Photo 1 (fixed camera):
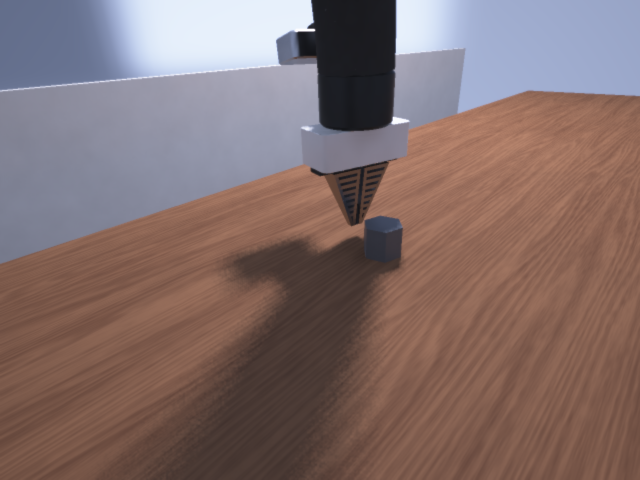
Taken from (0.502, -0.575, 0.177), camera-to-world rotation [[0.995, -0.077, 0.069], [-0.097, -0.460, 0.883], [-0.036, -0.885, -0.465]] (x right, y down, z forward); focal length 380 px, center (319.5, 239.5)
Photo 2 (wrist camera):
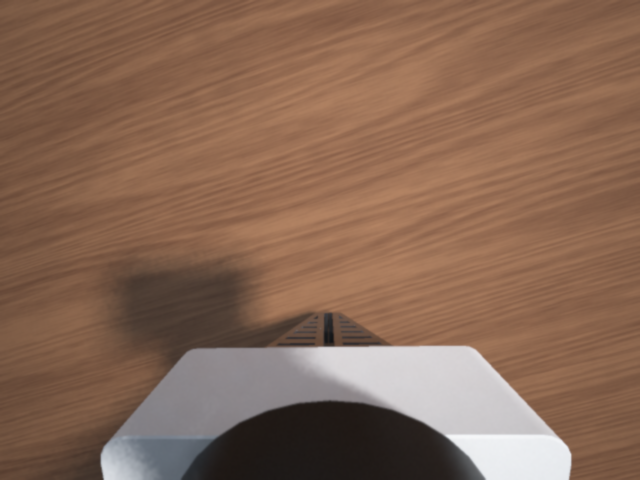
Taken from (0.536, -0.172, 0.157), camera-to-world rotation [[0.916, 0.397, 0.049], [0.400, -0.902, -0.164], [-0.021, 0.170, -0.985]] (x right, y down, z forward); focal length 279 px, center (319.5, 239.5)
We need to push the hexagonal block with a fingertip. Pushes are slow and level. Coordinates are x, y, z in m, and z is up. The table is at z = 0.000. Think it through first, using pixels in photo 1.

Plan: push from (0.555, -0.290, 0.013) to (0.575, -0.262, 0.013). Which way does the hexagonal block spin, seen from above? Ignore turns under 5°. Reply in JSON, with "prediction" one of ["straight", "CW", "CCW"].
Center of mass: (382, 238)
Path: (355, 251) to (370, 235)
Looking along the push, its line passes 0.013 m left of the center of mass.
Pushing on the left turns it clockwise.
Answer: {"prediction": "CW"}
